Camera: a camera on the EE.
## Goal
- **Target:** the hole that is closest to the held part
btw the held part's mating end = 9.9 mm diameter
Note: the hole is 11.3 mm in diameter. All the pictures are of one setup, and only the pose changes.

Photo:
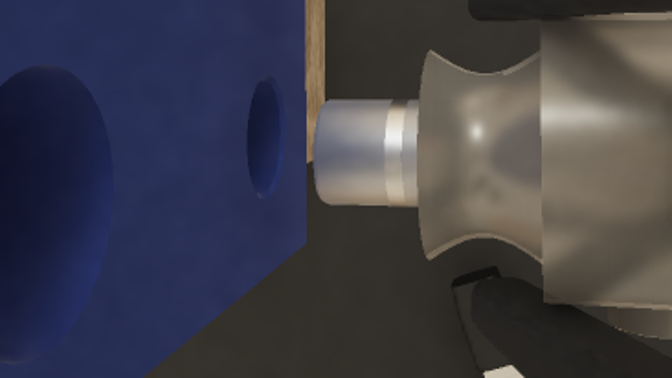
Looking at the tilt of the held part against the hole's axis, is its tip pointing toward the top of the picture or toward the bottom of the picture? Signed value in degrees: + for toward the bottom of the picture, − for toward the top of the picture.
0

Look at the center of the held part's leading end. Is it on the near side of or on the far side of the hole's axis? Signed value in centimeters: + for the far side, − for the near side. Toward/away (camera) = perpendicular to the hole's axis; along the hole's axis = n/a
-0.1

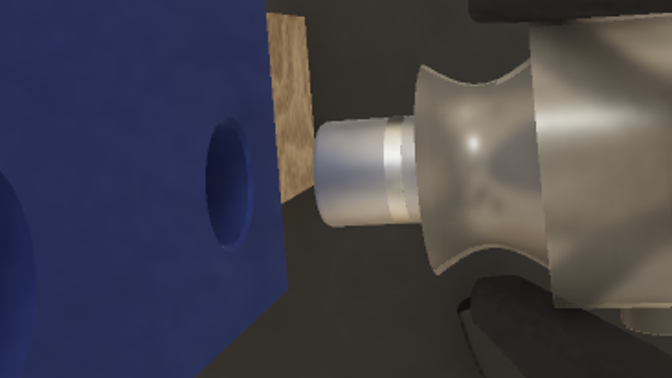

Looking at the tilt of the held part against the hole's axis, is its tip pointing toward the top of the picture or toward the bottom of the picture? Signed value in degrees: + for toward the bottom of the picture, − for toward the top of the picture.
0

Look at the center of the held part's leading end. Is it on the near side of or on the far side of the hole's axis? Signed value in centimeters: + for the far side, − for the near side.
0.5

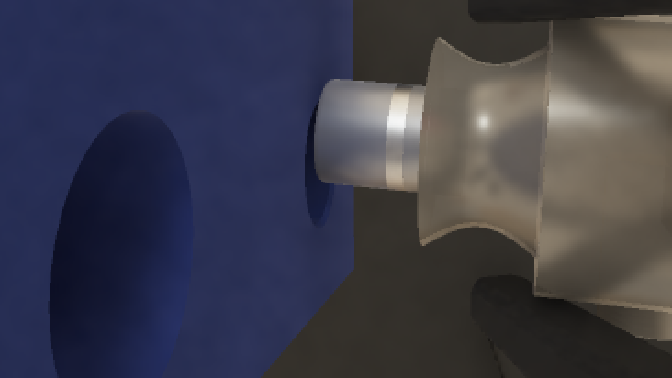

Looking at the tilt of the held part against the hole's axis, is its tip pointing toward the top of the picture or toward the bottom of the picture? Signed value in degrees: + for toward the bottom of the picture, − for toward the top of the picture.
-4

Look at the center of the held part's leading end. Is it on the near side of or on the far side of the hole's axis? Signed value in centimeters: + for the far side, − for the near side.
0.0

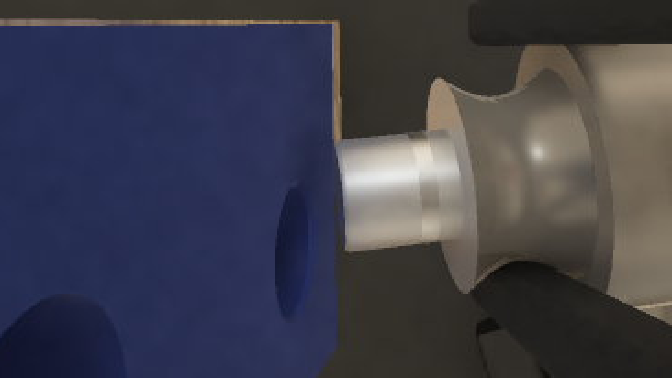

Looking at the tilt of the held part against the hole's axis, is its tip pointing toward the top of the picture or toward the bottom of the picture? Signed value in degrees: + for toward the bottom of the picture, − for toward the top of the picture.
9

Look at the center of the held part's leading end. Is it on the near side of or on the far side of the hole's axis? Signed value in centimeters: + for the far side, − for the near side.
0.2

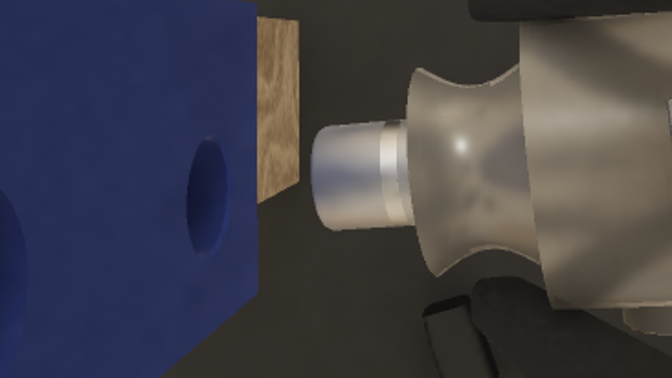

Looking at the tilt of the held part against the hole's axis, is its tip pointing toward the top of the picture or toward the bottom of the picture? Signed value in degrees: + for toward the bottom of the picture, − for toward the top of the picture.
5

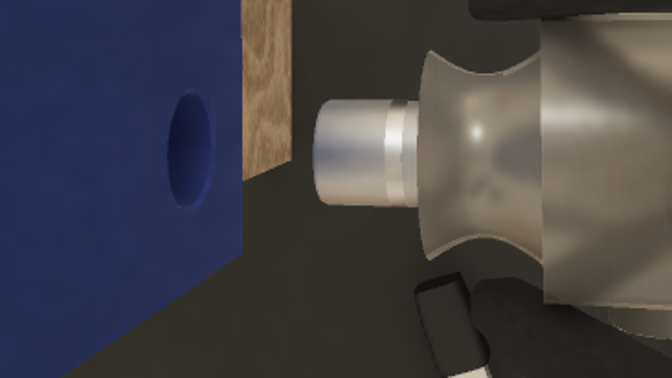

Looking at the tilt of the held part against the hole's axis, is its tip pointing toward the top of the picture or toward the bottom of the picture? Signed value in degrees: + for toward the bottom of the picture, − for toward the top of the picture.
0

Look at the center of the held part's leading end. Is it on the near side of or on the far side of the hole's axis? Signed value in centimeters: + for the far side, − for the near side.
0.0

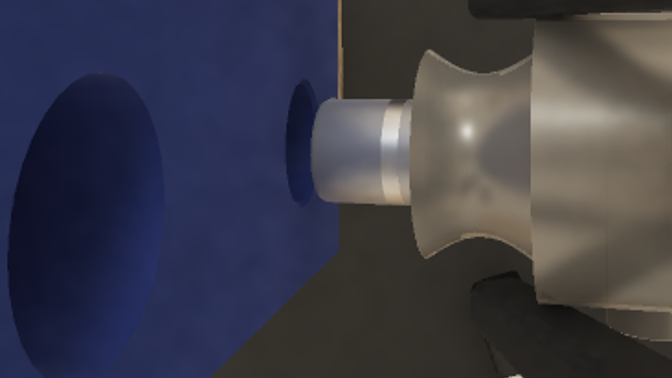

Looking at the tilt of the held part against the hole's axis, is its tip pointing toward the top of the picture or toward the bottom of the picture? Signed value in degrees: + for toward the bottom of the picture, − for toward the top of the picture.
0

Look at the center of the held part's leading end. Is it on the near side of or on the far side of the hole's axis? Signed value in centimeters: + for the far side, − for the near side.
0.1

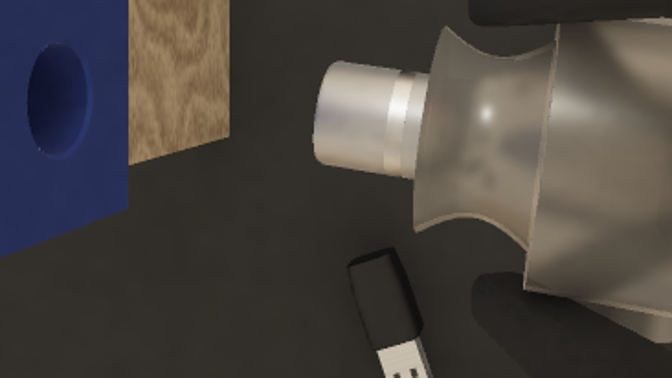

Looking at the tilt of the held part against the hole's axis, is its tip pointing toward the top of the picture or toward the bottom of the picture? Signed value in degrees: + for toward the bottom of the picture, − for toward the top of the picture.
-8

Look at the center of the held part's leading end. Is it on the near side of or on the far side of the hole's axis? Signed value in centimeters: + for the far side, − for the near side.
0.2
